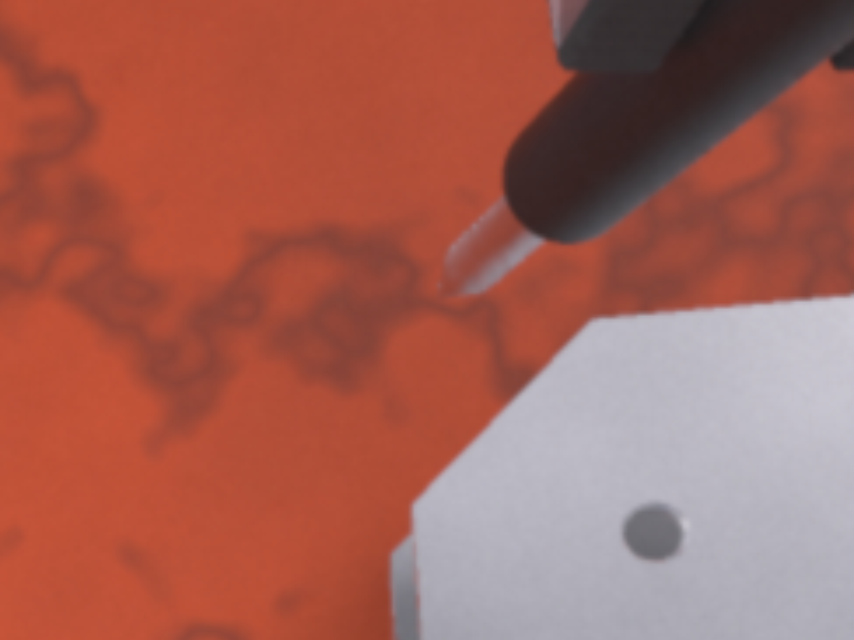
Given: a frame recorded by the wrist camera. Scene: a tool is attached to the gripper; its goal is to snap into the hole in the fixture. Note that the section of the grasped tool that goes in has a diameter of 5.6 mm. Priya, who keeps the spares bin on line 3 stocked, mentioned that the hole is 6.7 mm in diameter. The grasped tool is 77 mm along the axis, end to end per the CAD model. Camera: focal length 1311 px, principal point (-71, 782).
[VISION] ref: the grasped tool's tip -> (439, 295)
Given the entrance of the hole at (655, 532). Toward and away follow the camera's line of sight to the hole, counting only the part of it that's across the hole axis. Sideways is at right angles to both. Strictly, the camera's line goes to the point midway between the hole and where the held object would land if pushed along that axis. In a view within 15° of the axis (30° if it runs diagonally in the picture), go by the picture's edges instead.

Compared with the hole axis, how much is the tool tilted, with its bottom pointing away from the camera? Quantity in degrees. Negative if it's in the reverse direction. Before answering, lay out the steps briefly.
If it were straight, the tool would be seen about 31° from end-on
It's seen about 28° from end-on
Its rear end leans 31 - 28 = 3° nearer to the camera, so its bottom points further from the camera
=> 3
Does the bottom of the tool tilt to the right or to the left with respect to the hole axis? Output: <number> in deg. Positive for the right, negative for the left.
-15
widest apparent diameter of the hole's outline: 60 px
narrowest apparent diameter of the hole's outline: 52 px
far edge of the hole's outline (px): (669, 509)
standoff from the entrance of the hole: 29.3 mm
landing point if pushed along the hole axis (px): (396, 420)
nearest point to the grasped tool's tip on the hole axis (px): (757, 423)
